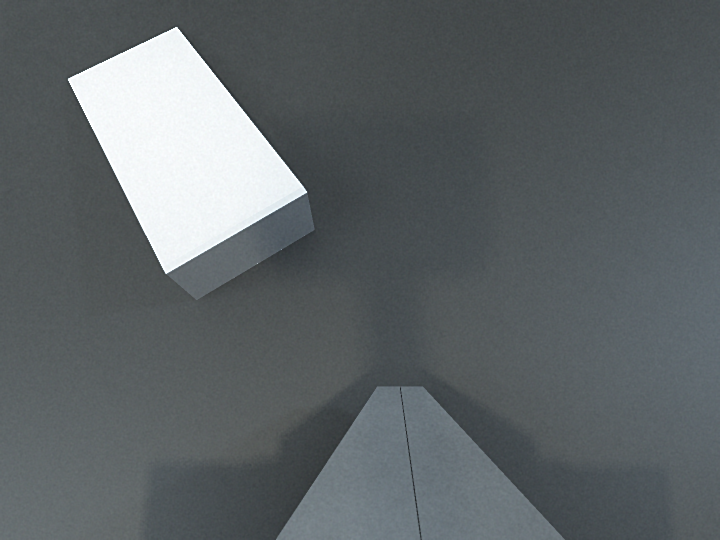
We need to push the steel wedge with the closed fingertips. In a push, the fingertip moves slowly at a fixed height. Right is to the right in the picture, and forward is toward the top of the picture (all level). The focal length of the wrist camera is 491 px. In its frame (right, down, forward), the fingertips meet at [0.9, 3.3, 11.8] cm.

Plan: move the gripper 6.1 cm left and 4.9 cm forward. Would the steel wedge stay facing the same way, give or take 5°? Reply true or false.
false
